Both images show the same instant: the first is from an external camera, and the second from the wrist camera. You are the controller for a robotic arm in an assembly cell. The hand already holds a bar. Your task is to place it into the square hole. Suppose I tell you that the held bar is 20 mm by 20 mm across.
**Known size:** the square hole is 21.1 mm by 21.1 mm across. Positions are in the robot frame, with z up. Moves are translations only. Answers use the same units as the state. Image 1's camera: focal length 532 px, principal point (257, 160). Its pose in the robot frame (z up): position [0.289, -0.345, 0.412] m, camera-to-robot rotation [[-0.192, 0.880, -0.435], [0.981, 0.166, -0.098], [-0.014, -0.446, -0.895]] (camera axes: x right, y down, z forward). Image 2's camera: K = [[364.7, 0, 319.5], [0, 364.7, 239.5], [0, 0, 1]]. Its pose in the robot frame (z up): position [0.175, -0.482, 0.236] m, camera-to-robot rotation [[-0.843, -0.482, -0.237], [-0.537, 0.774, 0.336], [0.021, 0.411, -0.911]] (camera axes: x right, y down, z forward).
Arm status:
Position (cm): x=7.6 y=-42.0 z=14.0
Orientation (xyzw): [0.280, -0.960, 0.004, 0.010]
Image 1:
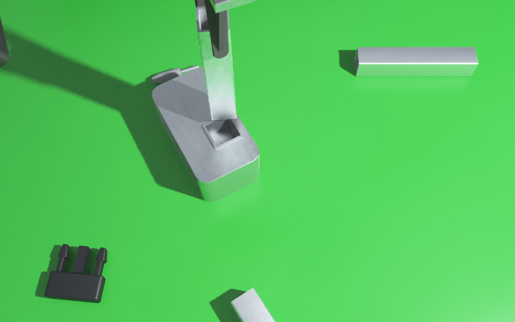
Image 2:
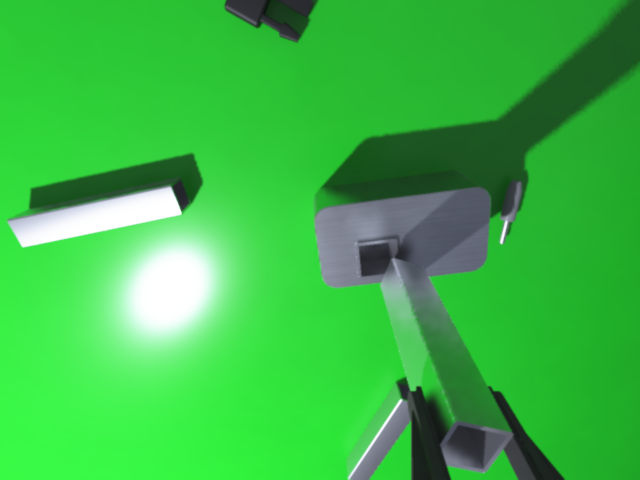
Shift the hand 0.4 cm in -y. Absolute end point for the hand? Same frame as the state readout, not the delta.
x=7.6 y=-42.4 z=14.0
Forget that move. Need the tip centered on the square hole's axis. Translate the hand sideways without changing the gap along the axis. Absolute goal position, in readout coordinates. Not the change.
x=9.0 y=-41.8 z=14.0
